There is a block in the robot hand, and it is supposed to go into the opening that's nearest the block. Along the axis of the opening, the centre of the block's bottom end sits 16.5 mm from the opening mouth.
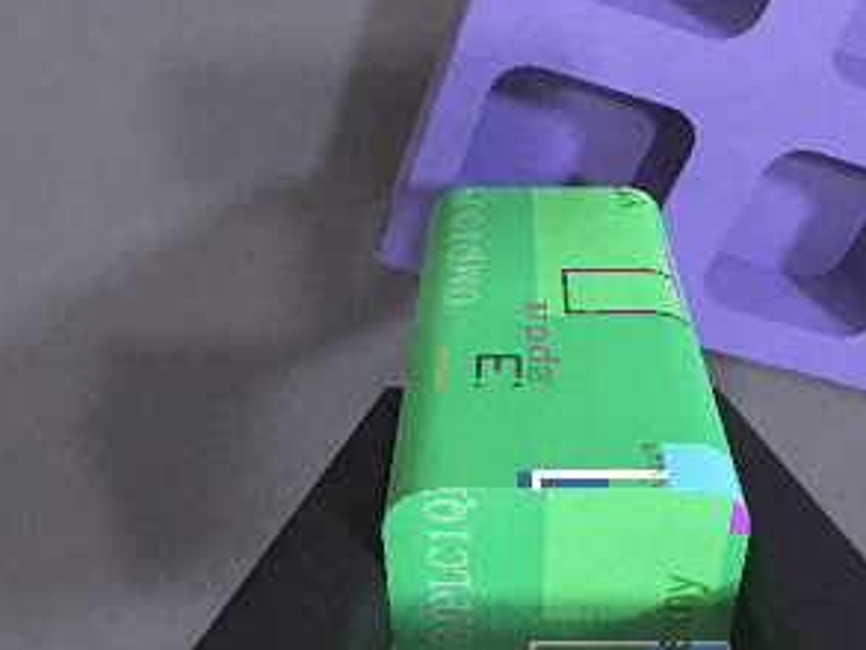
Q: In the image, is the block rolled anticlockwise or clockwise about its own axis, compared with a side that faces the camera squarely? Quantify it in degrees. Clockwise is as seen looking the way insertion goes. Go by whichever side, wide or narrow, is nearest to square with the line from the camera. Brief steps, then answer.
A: Across its leading end, its midline runs from (433, 279) to (653, 279)
Square to the camera, that would run from (433, 284) to (654, 273)
So it's rolled about 4° clockwise
Answer: 4° clockwise
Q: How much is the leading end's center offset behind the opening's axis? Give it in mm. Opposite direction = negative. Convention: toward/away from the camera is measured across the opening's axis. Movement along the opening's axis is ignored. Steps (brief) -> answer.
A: Leading end at (543, 279), opening at (567, 176)
Gap along the axis ≈ 16.5 mm
Pushed straight in, it lands at (537, 207)
Its miss has a component of 28.2 px away from the viewer
Scale that way ≈ 5.14 px/mm
Offset = 28.2 / 5.14 = 5.5 mm
Answer: 5.5
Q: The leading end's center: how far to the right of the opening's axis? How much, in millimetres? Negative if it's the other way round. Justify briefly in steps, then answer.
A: Leading end at (543, 279), opening at (567, 176)
Gap along the axis ≈ 16.5 mm
Pushed straight in, it lands at (537, 207)
Its miss has a component of 33.4 px to the left
Scale that way ≈ 6.21 px/mm
Offset = 33.4 / 6.21 = 5.4 mm
Answer: -5.4
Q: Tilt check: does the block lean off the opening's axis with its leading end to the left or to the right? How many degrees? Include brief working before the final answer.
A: Leading end at (543, 279)
30 mm back along its center line: (555, 479)
If it were straight, that would be at (559, 479)
The difference has a component of 3.9 px to the left
At about 9.43 px/mm, that's 3.9 / 9.43 = 0.4 mm
Its rear end leans asin(0.4 / 30) = 1° that way, so its leading end points to the right
Answer: 1° right
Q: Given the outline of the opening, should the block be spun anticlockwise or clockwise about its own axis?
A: clockwise
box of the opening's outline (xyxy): [435, 55, 708, 281]
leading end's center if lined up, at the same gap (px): (578, 245)
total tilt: 1°
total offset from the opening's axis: 7.7 mm
